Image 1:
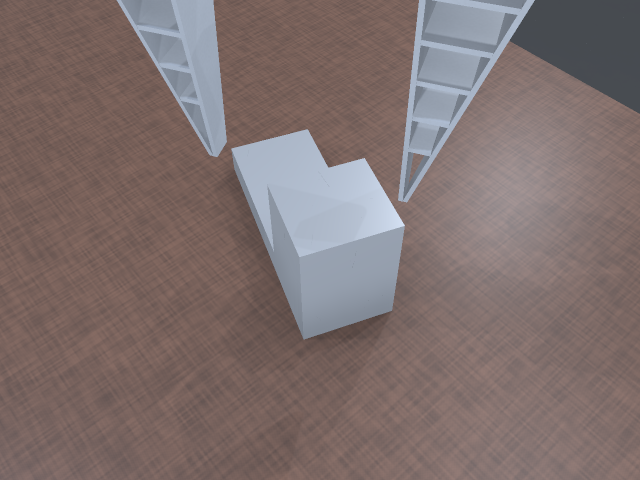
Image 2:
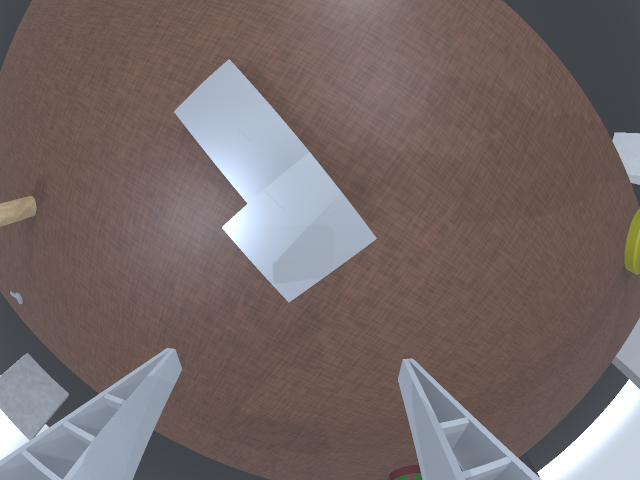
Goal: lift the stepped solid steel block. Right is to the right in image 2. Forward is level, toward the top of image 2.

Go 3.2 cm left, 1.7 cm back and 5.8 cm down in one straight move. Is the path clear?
Yes.
